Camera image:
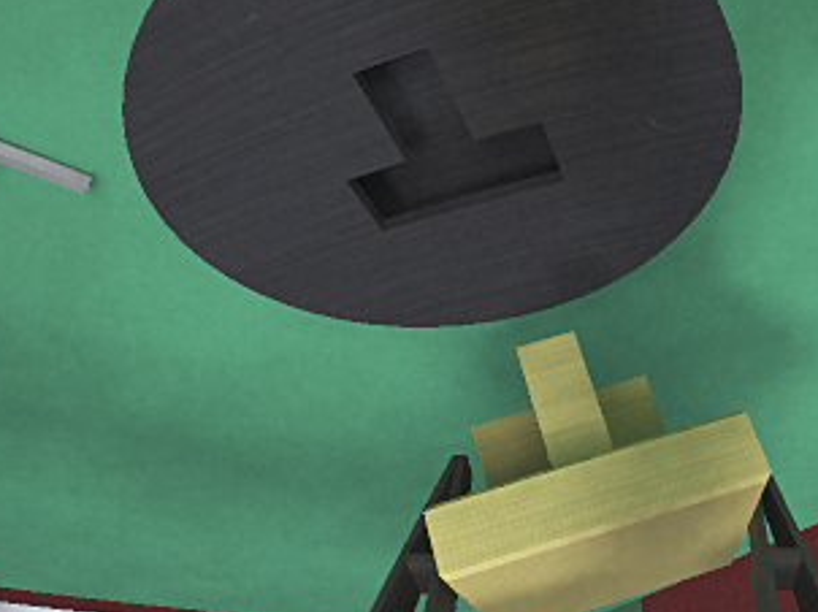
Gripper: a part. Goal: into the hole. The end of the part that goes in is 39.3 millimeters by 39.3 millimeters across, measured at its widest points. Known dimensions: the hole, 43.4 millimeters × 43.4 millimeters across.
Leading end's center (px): (555, 388)
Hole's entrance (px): (433, 138)
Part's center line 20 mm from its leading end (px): (583, 473)
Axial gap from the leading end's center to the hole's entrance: 0.0409 m
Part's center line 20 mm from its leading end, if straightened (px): (563, 476)
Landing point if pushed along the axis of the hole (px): (544, 240)

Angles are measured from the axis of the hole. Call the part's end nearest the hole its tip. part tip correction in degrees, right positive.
11

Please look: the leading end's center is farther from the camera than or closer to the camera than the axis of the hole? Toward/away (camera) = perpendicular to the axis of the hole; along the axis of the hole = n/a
Farther

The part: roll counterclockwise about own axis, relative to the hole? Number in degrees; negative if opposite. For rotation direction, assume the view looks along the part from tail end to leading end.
-10

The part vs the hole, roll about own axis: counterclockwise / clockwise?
Clockwise
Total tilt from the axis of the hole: 11°
